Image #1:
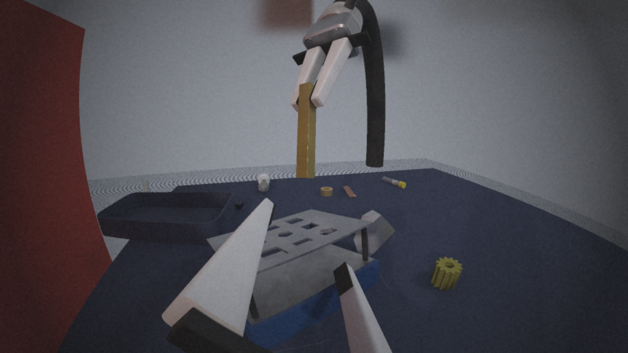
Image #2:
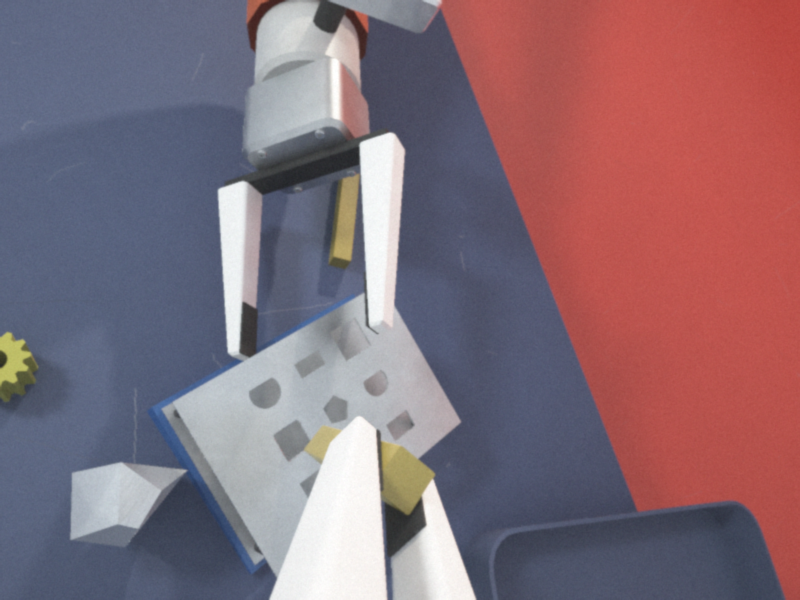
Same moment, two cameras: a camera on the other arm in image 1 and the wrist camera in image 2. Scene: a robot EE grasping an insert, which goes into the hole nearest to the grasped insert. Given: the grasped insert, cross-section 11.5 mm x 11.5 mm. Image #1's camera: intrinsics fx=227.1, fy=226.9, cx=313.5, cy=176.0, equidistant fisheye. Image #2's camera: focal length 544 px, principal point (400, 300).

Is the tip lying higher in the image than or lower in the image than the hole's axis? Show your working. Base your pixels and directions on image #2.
Tip at (324, 446), hole at (293, 440)
Gap along the axis ≈ 40.7 mm
Pushed straight in, it lands at (289, 448)
Its miss has a component of 8.1 px down in the image
Scale that way ≈ 2.36 px/mm
Offset = 8.1 / 2.36 = 3.4 mm
Answer: Lower
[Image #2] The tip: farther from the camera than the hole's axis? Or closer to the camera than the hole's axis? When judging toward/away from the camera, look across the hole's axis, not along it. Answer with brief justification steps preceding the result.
Image #2: tip at (324, 446), hole at (293, 440)
Image #1: tip at (305, 177), hole at (309, 225)
Let g be the gap along the axis, d the offset away from image #2's camera, and s the offset downward in image #2
s ≈ 3.4 mm
In image #2 it looks 11.3 mm out along the axis: 0.32 g + 0.95 d - 0.02 s = 11.3
In image #1 it looks 39.7 mm out along the axis: 0.95 g - 0.02 d + 0.32 s = 39.7
Solving: g = 40.6 mm, d = -1.7 mm
Answer: Closer
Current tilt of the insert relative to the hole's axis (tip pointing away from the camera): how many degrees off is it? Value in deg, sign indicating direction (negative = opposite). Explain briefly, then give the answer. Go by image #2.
If it were straight, the insert would be seen about 22° from end-on
It's seen about 14° from end-on
Its tail end leans 22 - 14 = 8° closer to the camera, so its tip points farther from the camera
Answer: +8
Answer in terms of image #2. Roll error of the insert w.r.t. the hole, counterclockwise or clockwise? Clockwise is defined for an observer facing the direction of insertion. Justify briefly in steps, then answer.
Across its tip, its midline runs from (315, 459) to (334, 434)
Matched to the hole, that would run from (311, 455) to (337, 437)
So it's rolled about 20° counterclockwise
Answer: Counterclockwise
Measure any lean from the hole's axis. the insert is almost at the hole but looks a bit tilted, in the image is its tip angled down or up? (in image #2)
its tip is angled up.
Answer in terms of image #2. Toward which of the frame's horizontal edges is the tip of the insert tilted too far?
Toward the top edge
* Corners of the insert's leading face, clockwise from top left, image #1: (295, 177), (307, 177), (314, 178), (303, 177)
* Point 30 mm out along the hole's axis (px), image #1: (305, 191)
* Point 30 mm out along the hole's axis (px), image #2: (318, 437)
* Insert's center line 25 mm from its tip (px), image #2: (342, 454)
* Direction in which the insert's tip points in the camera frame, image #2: [-0.36, 0.15, 0.92]
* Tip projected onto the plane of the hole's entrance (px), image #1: (311, 224)
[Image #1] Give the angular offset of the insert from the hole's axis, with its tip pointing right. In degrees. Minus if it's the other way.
-8
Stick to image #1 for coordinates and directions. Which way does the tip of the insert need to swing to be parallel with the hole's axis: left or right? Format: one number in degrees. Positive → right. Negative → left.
+8
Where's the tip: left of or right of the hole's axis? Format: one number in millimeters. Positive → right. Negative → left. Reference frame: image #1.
+1.5
